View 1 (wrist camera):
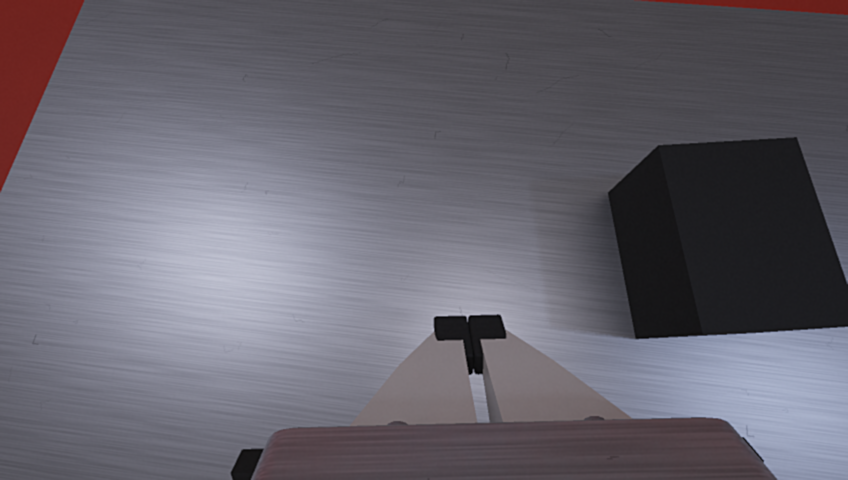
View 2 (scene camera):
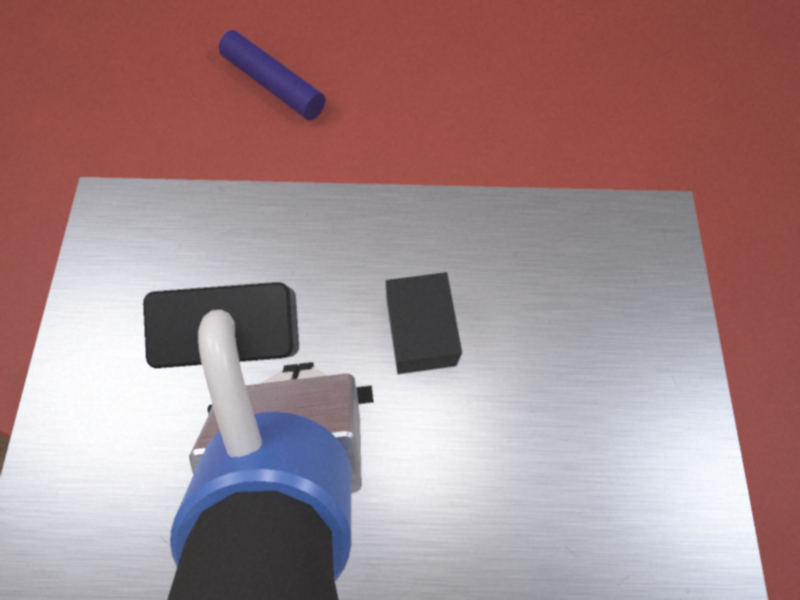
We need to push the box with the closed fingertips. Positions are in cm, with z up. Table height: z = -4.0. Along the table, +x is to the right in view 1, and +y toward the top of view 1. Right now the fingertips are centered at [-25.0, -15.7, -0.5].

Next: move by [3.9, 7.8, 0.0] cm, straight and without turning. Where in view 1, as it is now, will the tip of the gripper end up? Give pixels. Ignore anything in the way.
[570, 99]

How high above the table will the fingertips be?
3.5 cm

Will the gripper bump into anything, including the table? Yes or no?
No
